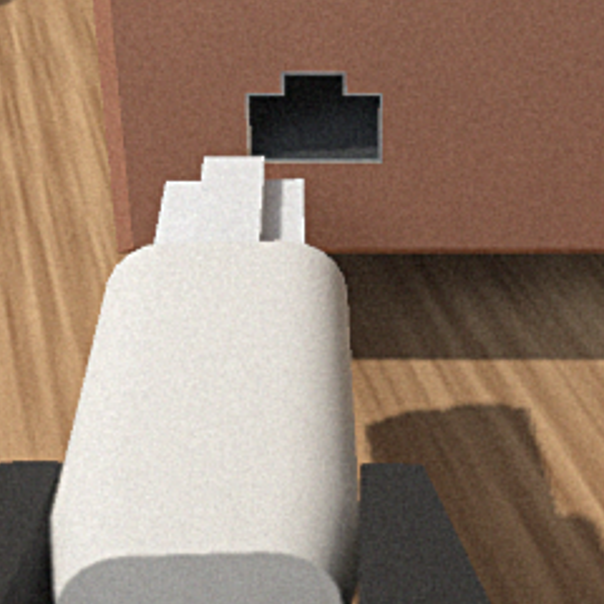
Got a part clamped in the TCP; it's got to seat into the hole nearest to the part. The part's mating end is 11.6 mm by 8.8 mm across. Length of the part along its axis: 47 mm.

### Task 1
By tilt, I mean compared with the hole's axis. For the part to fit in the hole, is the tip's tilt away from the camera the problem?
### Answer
Yes
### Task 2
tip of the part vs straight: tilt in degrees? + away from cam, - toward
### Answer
+5°
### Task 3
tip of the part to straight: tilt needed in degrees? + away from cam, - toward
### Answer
-5°
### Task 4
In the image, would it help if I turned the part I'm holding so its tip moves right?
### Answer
Yes
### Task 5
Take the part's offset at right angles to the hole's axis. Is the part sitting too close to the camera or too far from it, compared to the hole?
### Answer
Too far
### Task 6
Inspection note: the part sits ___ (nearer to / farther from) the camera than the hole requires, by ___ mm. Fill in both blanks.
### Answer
Farther from, 2.7 mm
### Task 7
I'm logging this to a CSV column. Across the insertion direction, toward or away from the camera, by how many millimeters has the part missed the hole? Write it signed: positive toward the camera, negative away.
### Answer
-2.7
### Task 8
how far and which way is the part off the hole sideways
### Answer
6.2 mm left
